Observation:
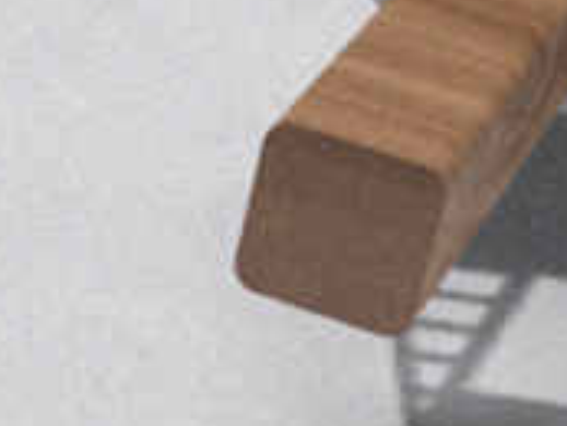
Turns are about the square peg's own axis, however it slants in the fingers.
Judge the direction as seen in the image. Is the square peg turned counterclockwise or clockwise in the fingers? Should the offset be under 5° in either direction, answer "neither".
clockwise
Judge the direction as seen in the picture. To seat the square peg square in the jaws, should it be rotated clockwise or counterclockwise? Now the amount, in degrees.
11.5° counterclockwise
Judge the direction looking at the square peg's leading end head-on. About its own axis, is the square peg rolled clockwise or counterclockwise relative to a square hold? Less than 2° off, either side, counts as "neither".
clockwise
